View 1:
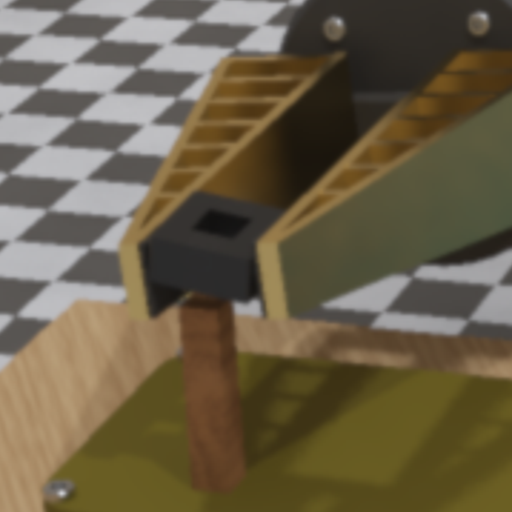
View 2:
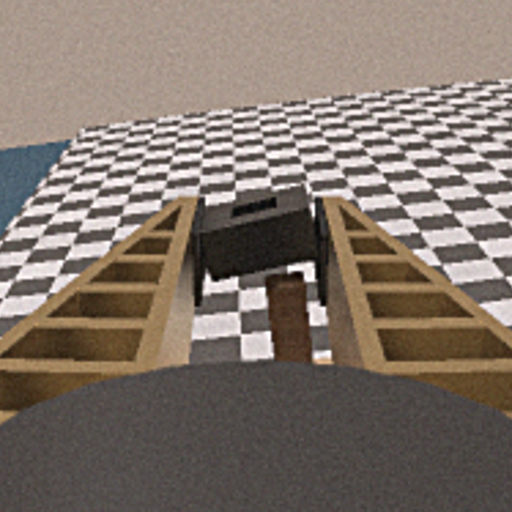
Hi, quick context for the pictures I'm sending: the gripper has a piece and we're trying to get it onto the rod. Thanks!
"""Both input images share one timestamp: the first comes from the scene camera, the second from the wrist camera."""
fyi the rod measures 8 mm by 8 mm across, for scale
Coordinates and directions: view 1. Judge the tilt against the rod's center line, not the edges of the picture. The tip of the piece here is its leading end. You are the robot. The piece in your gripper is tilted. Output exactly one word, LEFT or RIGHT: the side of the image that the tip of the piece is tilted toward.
LEFT
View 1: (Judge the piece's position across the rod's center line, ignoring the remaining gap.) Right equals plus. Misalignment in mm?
3.2 mm
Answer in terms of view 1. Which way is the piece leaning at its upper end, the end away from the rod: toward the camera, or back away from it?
Toward the camera
